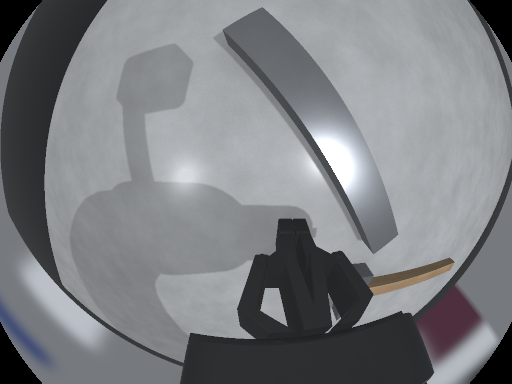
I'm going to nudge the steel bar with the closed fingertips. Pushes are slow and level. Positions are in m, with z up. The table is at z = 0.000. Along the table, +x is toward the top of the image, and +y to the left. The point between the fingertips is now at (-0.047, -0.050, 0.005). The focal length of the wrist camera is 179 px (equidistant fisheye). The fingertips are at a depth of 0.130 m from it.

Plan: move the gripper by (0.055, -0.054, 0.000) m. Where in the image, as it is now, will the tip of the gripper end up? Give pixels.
(366, 162)

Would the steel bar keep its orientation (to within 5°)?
No

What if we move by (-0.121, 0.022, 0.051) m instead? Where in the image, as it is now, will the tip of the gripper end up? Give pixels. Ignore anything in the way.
(259, 355)
